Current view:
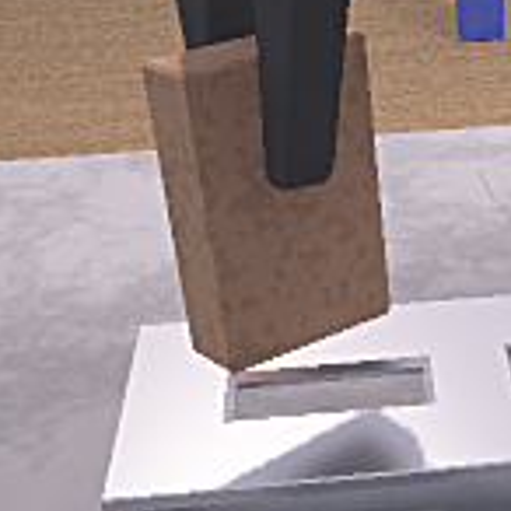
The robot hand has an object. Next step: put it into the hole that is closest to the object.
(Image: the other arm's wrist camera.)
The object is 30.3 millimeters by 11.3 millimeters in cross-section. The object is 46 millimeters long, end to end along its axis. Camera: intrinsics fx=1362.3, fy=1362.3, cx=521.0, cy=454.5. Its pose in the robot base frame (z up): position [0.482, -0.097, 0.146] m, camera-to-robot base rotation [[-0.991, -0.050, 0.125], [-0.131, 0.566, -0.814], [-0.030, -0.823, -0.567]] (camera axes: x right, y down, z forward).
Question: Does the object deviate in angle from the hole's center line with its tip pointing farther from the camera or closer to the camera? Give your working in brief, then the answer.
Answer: Tip at (294, 334)
30 mm back along its center line: (269, 151)
If it were straight, that would be at (269, 156)
The difference has a component of 4.5 px farther from the camera
At about 2.54 px/mm, that's 4.5 / 2.54 = 1.8 mm
Its top leans asin(1.8 / 30) = 3° that way, so its tip points closer to the camera
Answer: closer
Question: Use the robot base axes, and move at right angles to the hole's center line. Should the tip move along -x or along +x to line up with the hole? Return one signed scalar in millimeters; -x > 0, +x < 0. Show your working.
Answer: Move right ≈ 4.4 mm, along [-0.95, -0.32, 0.00]
Move farther from the camera ≈ 5.9 mm, along [0.32, -0.95, 0.00]
x: 4.4 × -0.95 + 5.9 × 0.32 = -2.3 mm
Answer: 2.3
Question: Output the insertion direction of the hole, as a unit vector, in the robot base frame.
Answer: [0.00, 0.00, -1.00]
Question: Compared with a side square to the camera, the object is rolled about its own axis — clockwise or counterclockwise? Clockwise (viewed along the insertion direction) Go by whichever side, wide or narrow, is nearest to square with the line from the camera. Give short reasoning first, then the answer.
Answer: Across its tip, its midline runs from (216, 364) to (367, 306)
Square to the camera, that would run from (202, 345) to (384, 323)
So it's rolled about 31° counterclockwise
Answer: counterclockwise
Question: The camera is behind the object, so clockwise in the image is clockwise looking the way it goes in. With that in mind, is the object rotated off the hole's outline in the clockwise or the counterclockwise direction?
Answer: It's rotated off in the counterclockwise direction.
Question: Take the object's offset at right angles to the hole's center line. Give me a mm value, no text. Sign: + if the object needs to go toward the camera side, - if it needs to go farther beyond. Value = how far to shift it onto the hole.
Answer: -5.9
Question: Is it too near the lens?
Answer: Yes
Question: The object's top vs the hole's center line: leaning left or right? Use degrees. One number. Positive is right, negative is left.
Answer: 0
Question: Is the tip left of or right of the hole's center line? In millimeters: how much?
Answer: left, 4.4 mm
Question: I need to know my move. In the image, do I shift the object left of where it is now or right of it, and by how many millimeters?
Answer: Right of it, 4.4 mm
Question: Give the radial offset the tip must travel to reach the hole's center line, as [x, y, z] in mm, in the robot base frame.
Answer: [-2.3, -7.0, 0.0]
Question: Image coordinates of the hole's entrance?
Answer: (329, 388)
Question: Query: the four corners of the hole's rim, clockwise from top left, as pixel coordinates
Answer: (235, 376), (422, 359), (426, 400), (230, 418)
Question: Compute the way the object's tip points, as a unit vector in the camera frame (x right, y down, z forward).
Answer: [0.04, 0.85, 0.52]
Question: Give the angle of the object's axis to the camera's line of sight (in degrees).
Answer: 65 degrees
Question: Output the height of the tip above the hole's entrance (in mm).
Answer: 14.3 mm
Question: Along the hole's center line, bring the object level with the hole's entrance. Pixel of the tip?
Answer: (305, 409)
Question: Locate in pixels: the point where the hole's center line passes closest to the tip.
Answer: (319, 313)
